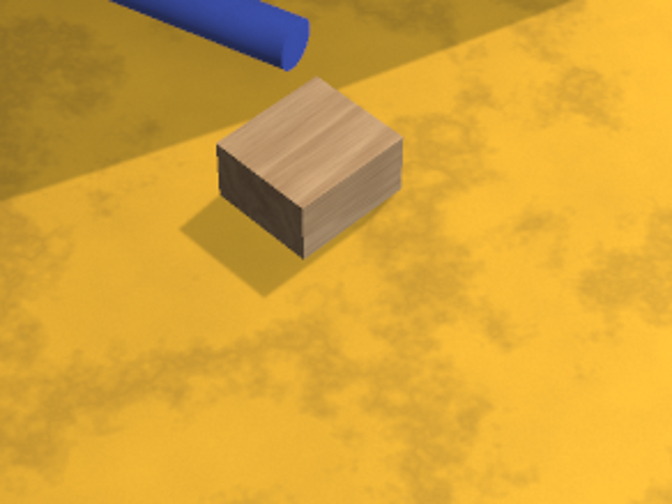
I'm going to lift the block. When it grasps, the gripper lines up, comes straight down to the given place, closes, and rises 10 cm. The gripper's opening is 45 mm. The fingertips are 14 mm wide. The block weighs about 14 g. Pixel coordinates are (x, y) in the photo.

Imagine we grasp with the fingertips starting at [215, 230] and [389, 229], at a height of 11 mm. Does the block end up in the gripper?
No.
